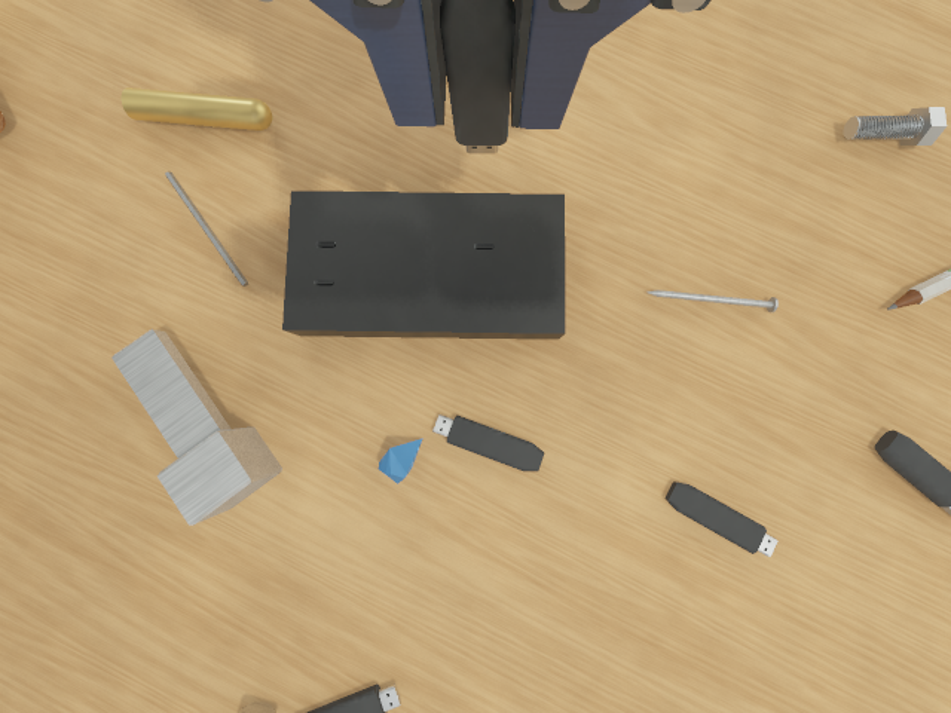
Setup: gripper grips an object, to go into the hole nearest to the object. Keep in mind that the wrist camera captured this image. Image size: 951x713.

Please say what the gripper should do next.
It's lined up and straight, so push it straight in.

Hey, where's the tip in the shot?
x=482, y=149

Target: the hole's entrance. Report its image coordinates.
x=484, y=246

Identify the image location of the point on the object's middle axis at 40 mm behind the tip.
x=477, y=24

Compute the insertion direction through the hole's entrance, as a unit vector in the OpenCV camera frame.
[0.00, 0.11, 0.99]

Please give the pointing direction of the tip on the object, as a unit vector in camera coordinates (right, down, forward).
[0.00, 0.11, 0.99]

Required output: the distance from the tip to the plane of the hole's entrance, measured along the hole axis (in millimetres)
76.1 mm

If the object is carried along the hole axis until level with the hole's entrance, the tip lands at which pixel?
x=484, y=246
